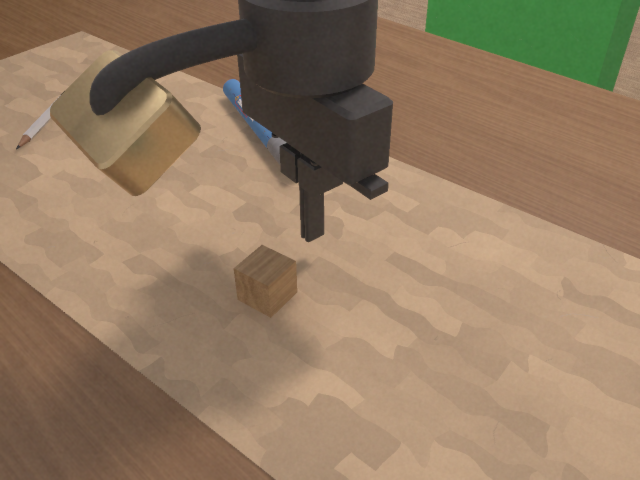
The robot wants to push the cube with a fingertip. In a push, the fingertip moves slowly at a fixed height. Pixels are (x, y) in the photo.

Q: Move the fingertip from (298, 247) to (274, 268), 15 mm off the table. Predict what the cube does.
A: It slides along with almost no turn.
